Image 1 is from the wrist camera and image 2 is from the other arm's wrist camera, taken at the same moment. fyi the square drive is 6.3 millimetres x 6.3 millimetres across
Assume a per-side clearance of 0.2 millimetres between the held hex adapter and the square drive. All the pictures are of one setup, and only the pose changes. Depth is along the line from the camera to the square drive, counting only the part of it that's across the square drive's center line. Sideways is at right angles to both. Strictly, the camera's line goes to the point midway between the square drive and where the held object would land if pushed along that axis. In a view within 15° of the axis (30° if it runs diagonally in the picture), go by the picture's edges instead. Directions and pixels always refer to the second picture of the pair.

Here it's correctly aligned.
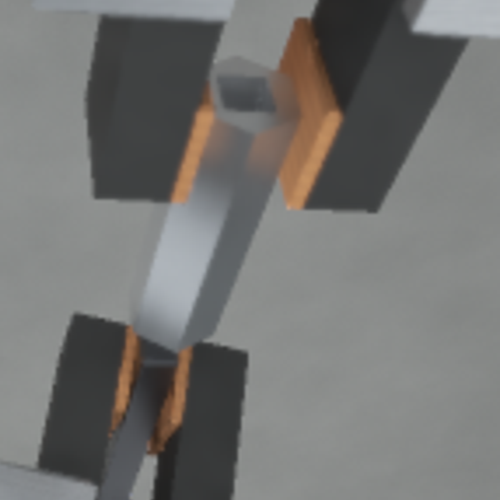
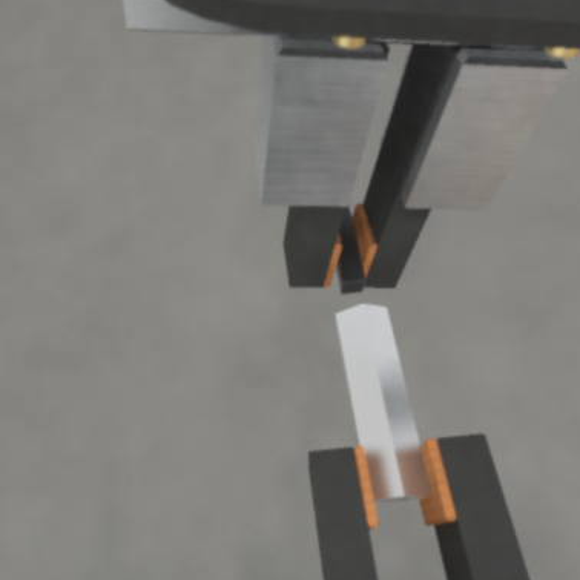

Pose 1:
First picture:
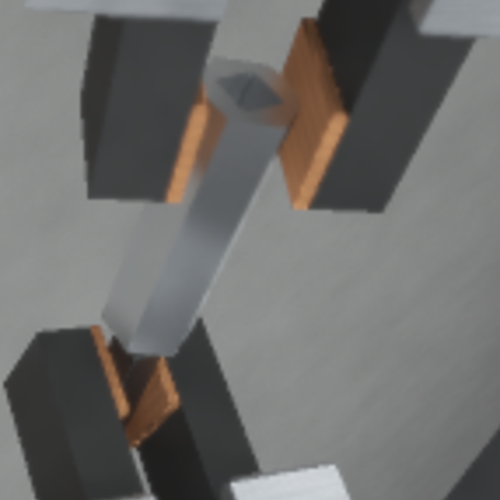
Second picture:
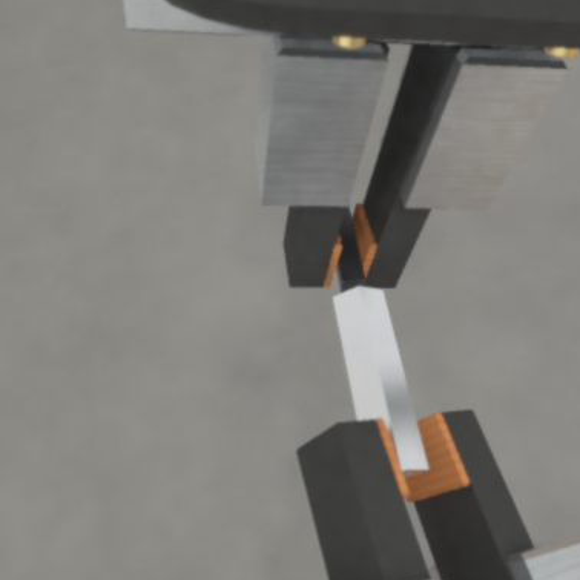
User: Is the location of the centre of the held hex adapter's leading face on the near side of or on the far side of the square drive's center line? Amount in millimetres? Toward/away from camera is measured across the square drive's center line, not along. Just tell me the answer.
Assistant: far side, 0.1 mm
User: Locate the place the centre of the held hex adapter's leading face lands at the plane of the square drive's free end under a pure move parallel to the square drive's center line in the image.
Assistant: (353, 288)

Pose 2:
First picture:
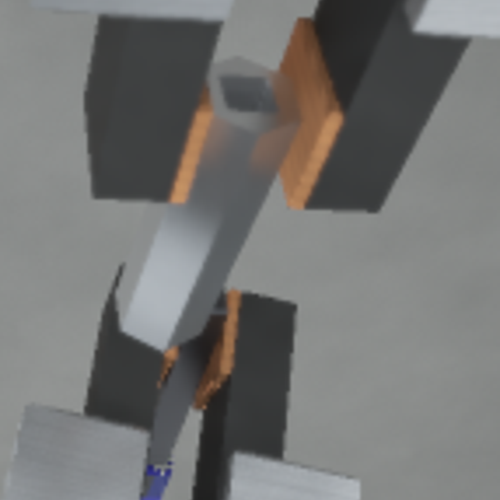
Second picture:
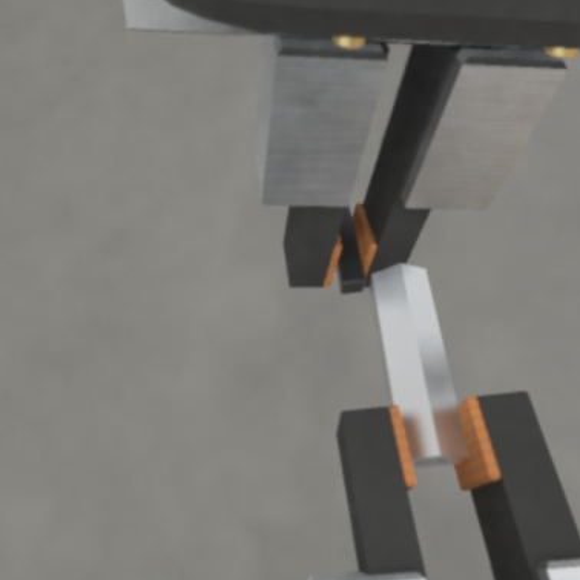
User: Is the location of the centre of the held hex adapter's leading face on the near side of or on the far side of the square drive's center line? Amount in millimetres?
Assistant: near side, 3.7 mm
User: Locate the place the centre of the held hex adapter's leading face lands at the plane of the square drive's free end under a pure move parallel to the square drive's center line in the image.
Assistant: (394, 270)

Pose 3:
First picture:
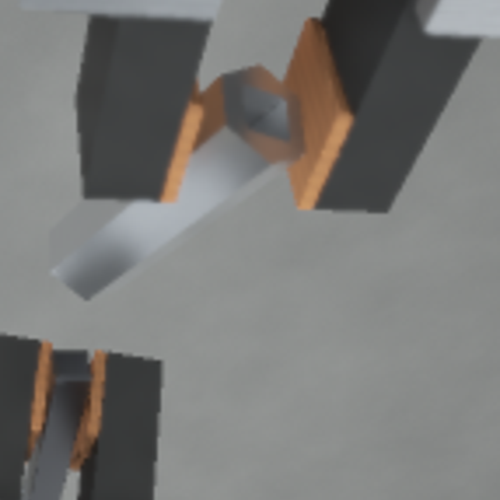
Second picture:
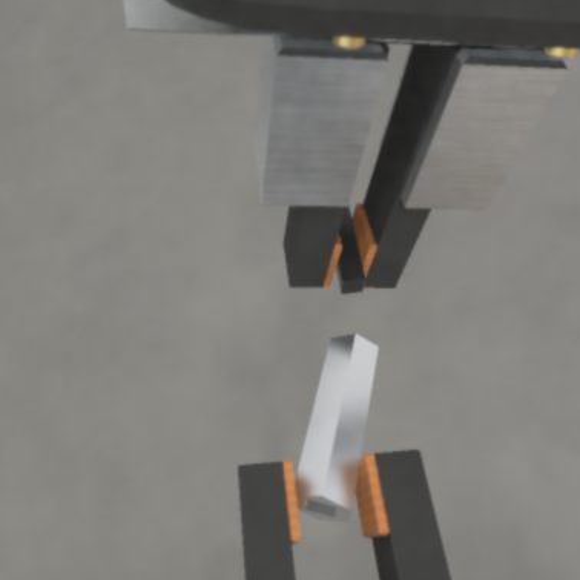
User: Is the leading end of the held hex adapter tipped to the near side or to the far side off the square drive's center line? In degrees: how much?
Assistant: far side, 19°
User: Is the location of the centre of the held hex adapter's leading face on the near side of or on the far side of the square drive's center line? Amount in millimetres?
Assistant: far side, 10.4 mm
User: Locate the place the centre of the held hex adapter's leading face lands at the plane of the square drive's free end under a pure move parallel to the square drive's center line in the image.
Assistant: (344, 308)

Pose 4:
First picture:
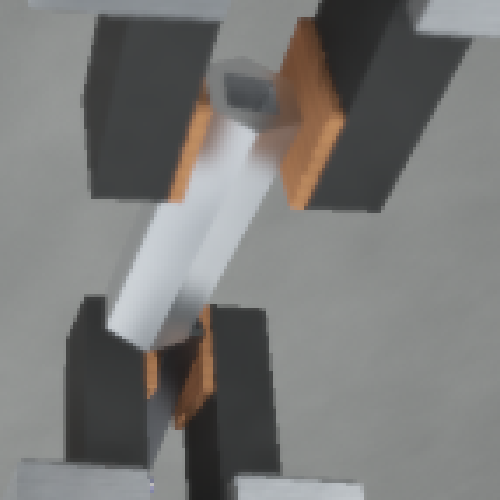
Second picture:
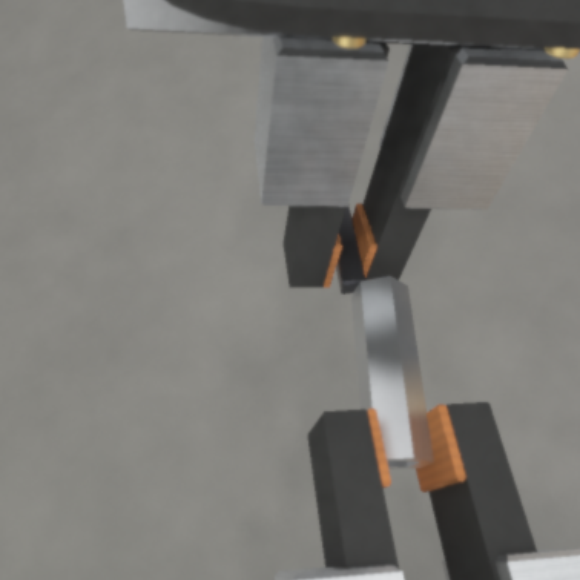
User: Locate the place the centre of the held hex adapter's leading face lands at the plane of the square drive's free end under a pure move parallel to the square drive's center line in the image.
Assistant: (377, 285)

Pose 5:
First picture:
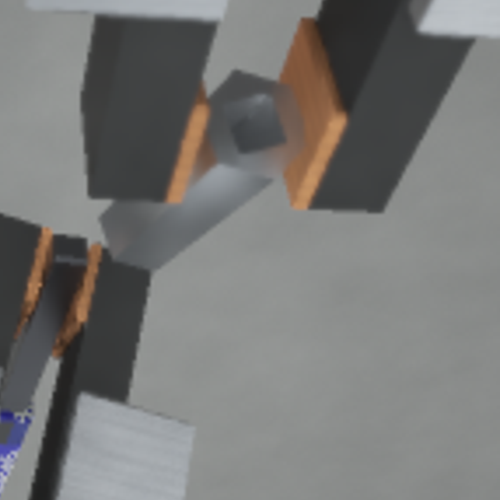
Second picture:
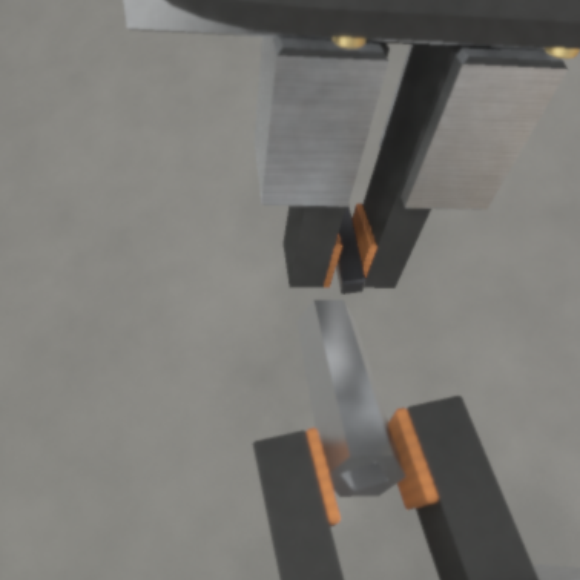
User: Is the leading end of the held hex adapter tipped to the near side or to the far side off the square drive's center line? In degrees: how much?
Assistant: far side, 24°
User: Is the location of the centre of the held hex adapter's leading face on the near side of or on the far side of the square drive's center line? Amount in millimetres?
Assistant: near side, 4.7 mm
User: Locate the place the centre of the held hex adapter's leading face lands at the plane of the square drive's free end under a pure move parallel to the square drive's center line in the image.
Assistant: (319, 286)
